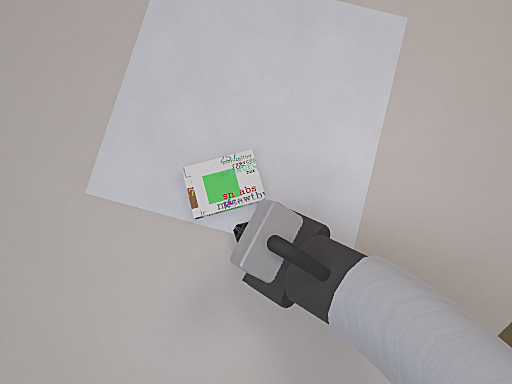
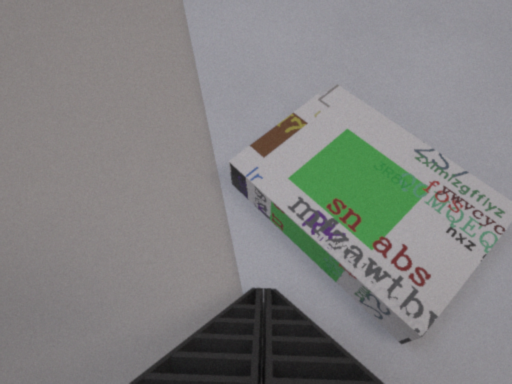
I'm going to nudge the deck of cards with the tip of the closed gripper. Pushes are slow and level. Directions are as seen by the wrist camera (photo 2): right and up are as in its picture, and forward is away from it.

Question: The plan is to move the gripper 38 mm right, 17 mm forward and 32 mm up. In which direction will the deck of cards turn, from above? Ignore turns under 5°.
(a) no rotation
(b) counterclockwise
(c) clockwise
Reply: a

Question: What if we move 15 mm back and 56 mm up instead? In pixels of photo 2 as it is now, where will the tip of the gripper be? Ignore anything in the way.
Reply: (264, 122)
